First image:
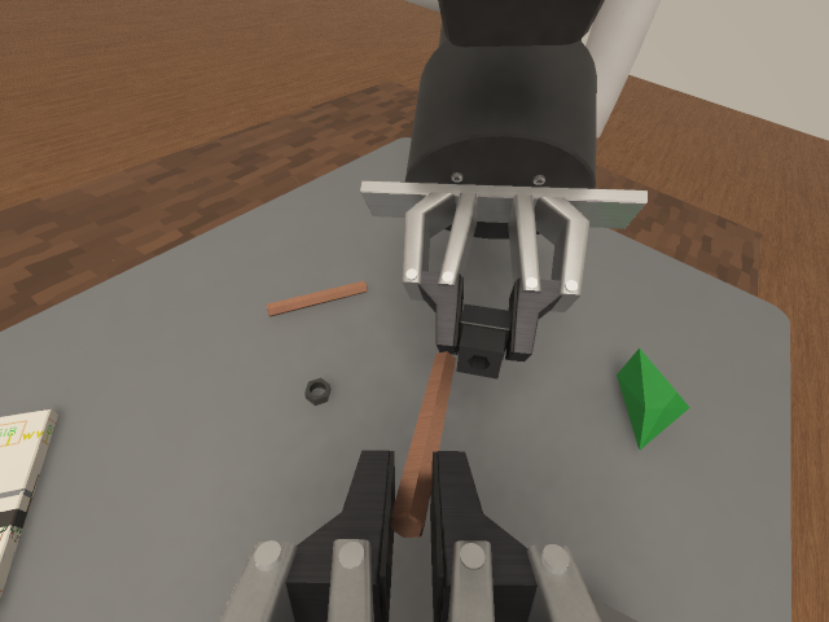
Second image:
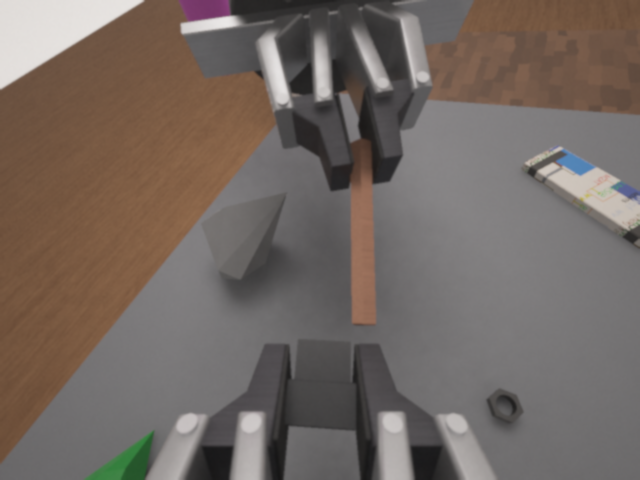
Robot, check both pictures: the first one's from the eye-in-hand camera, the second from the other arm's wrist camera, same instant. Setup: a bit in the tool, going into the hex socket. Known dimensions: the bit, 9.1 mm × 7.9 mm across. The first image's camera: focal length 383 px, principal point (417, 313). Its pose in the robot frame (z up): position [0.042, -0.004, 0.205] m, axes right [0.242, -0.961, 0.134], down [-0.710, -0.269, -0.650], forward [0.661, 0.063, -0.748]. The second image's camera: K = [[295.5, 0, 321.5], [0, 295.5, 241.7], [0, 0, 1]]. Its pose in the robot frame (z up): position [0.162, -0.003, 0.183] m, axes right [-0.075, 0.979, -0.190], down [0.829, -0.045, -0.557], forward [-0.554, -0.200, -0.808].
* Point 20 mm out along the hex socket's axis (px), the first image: (472, 403)
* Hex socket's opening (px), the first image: (479, 362)
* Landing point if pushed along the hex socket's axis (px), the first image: (447, 348)
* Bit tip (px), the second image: (364, 325)
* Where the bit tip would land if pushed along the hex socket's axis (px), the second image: (364, 344)

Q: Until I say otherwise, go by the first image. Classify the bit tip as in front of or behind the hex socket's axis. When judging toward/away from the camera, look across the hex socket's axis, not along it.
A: In front

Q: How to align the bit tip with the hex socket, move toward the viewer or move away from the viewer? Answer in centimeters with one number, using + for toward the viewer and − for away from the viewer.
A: -0.44
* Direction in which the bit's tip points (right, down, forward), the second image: [-0.02, 0.97, -0.25]

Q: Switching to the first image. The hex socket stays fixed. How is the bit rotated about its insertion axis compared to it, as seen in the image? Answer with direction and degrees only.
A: counterclockwise 23.9 degrees
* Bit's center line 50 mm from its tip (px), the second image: (361, 188)
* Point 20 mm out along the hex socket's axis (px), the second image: (327, 289)
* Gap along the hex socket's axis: 0.61 cm

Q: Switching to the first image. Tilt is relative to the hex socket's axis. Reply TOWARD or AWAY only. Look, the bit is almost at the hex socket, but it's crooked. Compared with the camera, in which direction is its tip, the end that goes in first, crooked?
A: AWAY

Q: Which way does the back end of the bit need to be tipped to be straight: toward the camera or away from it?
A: The back end needs to be tipped away from the camera.
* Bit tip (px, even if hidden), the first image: (444, 360)

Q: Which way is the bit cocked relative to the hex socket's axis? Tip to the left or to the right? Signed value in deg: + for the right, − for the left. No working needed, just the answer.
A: -1.1
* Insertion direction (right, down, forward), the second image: [-0.06, 0.87, -0.49]
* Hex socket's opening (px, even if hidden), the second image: (325, 344)
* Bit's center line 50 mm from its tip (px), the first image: (421, 462)

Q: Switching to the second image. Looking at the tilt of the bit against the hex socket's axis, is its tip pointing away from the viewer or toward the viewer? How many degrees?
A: Away, 14.6°

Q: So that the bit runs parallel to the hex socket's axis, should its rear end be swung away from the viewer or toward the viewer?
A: Away
